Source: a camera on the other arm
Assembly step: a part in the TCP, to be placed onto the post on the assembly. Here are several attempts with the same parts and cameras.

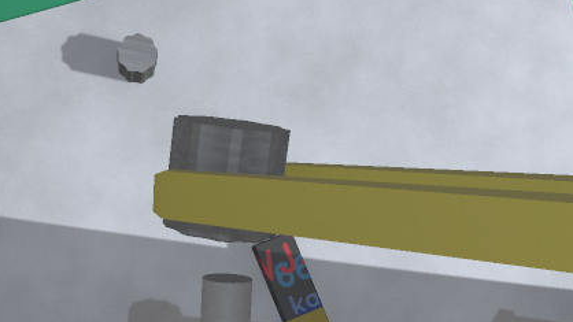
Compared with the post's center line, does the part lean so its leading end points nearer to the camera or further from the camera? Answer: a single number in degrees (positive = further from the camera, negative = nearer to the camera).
4

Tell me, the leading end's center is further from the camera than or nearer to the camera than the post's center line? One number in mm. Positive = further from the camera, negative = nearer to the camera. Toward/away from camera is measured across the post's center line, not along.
3.6

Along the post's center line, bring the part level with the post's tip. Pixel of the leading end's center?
(216, 273)

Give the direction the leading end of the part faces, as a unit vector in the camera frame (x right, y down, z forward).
[-0.12, 0.96, 0.24]

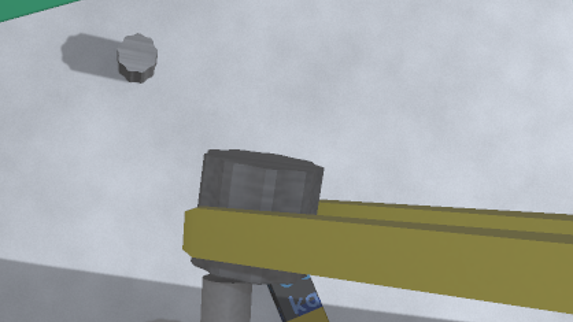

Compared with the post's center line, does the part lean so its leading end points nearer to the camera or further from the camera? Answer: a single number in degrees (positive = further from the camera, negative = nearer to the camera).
5

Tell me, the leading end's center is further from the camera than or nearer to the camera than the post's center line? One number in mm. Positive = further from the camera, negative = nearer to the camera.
-1.3

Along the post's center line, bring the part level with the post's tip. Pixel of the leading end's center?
(247, 280)

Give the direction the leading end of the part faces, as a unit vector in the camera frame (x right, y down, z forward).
[-0.12, 0.96, 0.25]

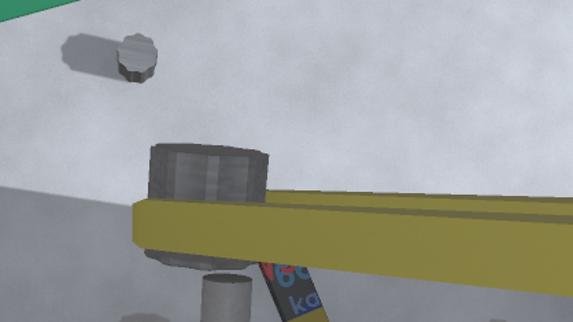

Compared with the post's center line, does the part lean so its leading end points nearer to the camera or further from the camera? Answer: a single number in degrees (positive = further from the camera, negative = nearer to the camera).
3

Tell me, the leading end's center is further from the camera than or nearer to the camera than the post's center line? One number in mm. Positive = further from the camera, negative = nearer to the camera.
0.8

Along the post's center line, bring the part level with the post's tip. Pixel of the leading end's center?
(201, 276)

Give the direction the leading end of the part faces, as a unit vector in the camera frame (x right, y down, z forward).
[-0.07, 0.97, 0.22]

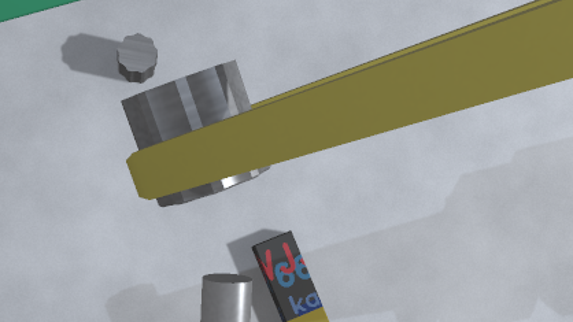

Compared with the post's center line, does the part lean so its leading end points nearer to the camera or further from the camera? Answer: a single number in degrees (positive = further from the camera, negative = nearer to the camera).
2

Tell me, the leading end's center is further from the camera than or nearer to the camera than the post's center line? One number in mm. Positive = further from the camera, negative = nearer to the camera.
-0.8

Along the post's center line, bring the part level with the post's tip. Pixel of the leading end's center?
(210, 278)

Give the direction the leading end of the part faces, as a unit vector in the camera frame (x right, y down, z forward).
[0.33, 0.93, 0.18]

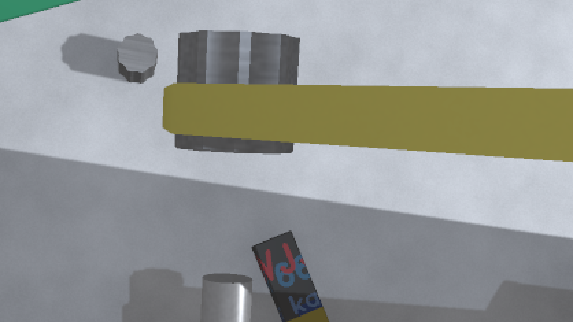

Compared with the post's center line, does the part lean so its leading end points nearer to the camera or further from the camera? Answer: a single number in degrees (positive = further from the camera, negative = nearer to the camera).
0

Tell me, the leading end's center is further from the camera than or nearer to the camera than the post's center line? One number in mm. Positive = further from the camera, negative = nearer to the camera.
0.0

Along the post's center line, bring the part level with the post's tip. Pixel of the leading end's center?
(227, 278)

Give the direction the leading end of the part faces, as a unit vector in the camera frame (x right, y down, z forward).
[-0.04, 0.98, 0.17]

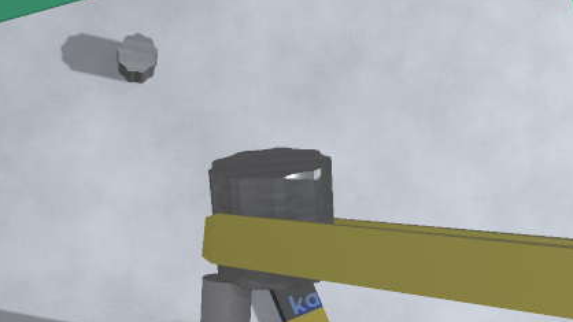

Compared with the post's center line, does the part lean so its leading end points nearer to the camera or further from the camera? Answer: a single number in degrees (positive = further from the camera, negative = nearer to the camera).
11

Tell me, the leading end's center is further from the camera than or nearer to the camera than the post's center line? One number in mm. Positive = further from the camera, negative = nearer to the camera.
-1.6

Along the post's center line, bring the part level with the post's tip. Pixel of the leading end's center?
(275, 282)

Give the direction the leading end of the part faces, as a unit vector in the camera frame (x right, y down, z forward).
[0.09, 0.93, 0.34]
